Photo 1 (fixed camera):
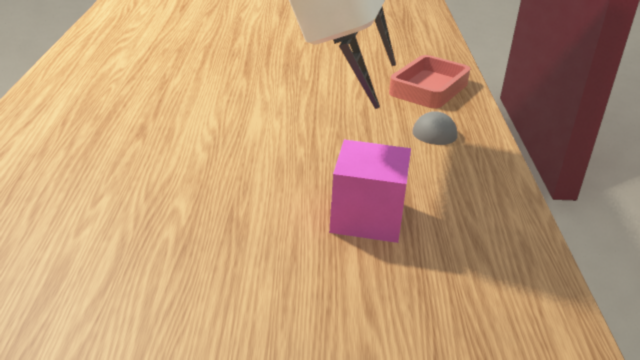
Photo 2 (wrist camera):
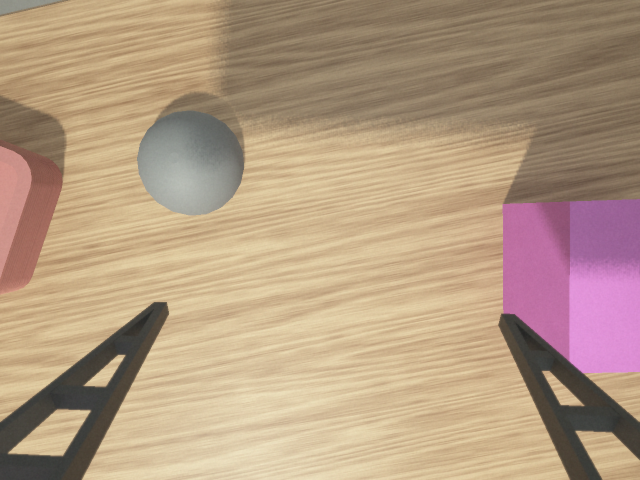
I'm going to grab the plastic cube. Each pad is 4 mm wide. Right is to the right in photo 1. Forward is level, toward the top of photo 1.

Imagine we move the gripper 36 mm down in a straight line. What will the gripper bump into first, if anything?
Nothing
